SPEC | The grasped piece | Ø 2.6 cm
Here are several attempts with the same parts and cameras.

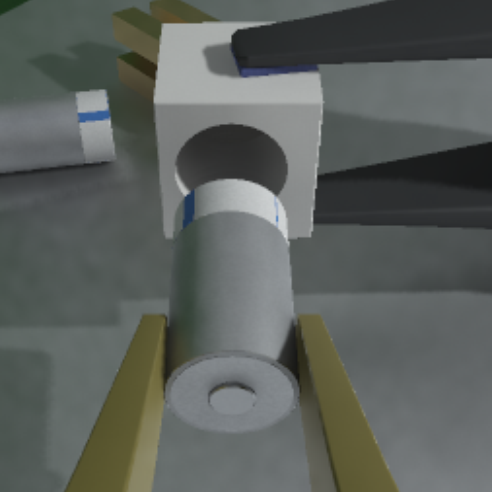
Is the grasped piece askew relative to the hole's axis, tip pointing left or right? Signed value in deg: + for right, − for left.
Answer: 0

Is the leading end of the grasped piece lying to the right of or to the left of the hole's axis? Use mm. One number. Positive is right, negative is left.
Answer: -0.3

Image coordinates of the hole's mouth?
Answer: (231, 171)

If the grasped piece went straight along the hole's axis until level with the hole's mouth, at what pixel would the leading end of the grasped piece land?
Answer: (230, 195)

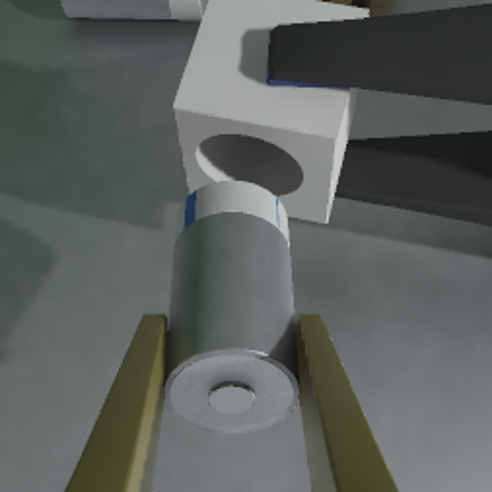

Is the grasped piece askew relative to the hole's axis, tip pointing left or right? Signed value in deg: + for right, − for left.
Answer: -10

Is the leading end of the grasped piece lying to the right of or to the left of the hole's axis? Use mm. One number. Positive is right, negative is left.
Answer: -0.2

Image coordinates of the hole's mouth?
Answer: (249, 167)

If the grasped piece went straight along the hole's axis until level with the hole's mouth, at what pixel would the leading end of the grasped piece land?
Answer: (248, 167)

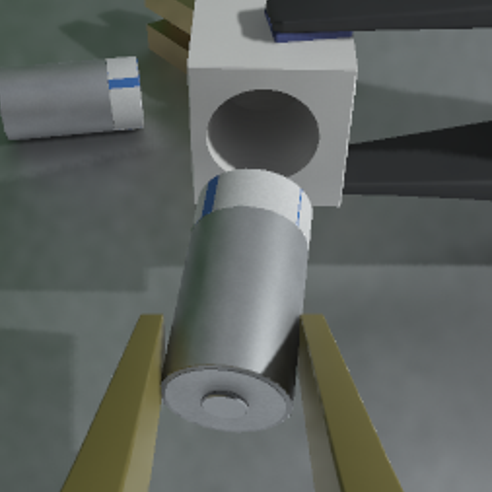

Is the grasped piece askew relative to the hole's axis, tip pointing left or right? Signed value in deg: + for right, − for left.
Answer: 6

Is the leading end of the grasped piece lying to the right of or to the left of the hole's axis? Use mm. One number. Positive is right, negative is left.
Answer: -1.6

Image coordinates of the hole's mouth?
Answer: (262, 138)

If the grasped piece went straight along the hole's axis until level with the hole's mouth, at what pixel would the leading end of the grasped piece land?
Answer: (255, 162)

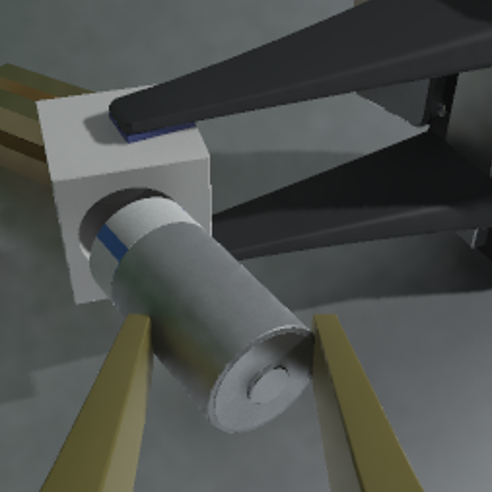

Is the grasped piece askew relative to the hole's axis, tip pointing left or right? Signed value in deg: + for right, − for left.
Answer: -18

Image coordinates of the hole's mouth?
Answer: (132, 232)

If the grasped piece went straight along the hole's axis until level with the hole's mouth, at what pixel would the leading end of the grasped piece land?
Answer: (129, 210)

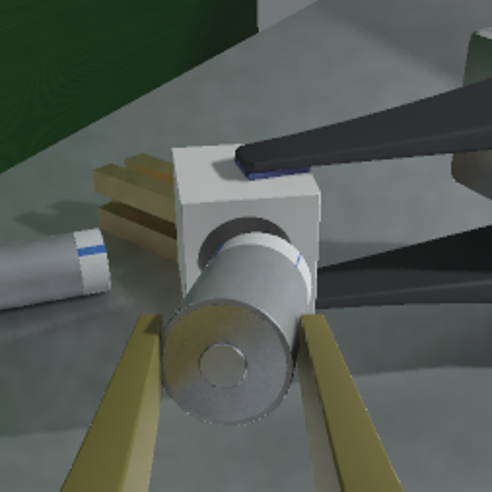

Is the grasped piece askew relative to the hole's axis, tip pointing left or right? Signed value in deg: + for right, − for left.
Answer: 12

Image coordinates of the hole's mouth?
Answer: (245, 259)

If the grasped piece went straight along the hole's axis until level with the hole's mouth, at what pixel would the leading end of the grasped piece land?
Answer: (243, 233)

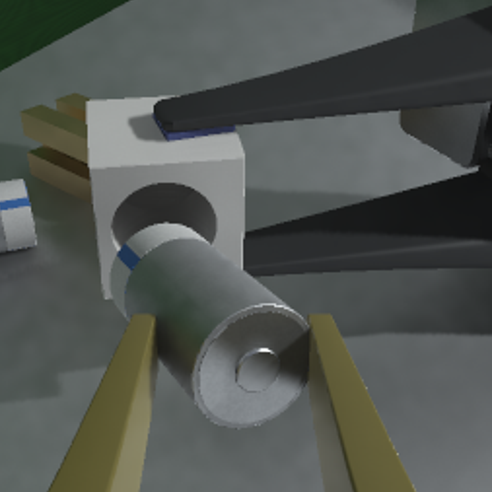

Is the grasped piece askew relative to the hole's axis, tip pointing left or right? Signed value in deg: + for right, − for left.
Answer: -17

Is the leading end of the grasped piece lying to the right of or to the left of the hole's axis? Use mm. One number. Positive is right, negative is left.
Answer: -2.5

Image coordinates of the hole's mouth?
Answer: (164, 228)

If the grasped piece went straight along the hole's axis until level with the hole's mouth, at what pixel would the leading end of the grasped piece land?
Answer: (156, 239)

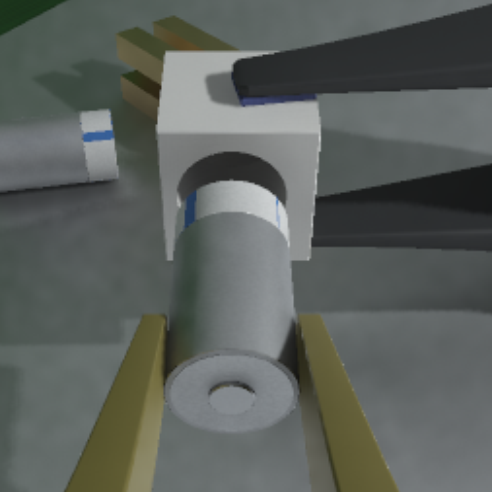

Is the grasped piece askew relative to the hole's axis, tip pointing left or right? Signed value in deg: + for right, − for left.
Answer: 0

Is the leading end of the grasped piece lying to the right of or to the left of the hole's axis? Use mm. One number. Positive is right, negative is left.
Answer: 0.0

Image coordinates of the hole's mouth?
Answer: (231, 197)

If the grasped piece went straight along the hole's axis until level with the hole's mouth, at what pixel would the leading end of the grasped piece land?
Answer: (231, 197)
